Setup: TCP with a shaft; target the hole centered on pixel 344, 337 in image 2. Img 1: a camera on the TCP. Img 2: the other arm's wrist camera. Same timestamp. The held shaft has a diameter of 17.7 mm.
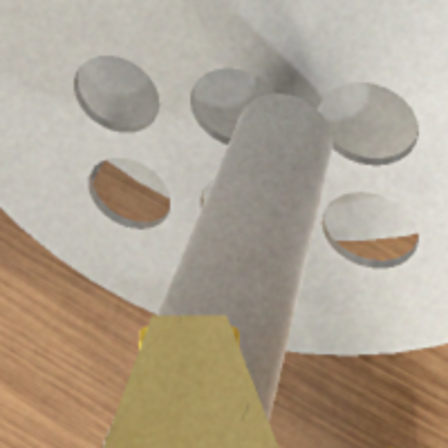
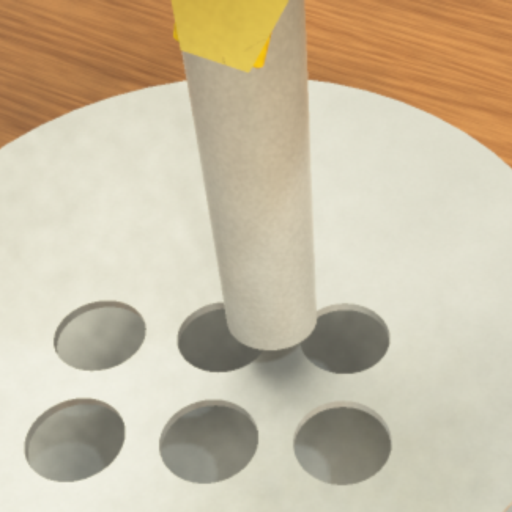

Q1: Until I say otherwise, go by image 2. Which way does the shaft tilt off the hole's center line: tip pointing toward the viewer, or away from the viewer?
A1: toward
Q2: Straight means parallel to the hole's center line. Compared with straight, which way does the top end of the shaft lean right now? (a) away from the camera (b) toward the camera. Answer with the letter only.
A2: a
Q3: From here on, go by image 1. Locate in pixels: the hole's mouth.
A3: x=367, y=124
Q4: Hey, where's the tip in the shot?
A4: x=284, y=136
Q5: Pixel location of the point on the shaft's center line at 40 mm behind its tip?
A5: x=232, y=296
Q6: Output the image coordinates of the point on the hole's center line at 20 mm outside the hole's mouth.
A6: x=354, y=201
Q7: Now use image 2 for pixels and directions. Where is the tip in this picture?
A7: x=272, y=317
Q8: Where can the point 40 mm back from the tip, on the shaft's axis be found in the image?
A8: x=253, y=133
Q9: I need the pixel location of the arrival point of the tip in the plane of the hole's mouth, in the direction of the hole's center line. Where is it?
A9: x=274, y=337
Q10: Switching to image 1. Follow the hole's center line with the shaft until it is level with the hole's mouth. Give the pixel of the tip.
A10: x=290, y=115
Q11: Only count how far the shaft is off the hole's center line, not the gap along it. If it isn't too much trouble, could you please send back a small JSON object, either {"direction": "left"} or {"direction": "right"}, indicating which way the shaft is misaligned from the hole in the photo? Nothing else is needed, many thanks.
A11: {"direction": "left"}
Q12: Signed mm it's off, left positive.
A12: 13.9 mm
